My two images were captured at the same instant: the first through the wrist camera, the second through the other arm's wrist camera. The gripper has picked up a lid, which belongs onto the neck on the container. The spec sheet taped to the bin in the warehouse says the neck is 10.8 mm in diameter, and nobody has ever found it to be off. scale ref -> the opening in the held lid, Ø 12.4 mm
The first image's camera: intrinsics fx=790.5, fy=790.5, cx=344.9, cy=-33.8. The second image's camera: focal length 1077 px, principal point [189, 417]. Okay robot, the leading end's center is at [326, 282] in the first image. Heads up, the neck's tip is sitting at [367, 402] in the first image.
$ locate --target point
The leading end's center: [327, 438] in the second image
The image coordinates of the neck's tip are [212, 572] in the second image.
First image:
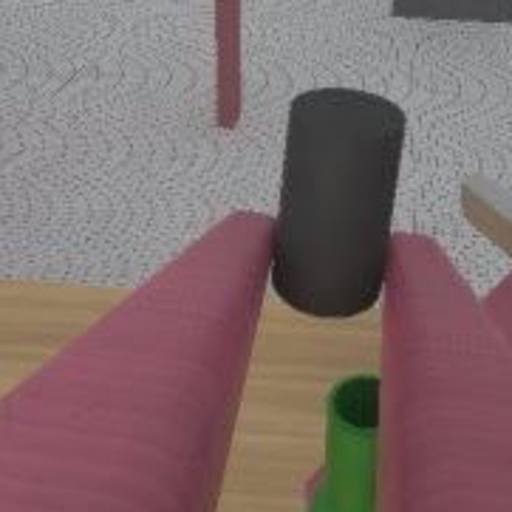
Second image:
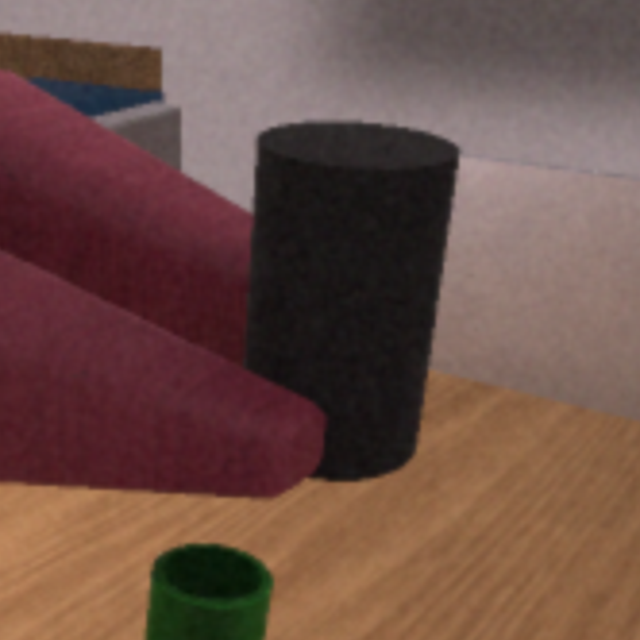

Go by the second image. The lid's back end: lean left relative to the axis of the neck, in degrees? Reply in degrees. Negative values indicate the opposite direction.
3

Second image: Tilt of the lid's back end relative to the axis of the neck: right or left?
Left

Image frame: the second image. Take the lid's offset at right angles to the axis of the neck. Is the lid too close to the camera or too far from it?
Too far

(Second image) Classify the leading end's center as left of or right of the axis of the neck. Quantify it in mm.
Right, 8.1 mm

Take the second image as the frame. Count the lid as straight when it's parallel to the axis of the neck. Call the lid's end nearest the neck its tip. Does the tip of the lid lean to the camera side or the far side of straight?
It leans to the far side, by 5°.
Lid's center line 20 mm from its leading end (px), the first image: [343, 146]
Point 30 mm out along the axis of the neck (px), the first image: [372, 191]
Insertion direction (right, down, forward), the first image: [-0.02, 0.97, 0.22]
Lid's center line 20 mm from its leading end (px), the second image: [351, 207]
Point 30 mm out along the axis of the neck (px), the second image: [254, 235]
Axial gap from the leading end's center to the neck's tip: 13.0 mm
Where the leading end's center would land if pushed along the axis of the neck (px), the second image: [305, 571]
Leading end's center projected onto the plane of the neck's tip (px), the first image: [325, 366]
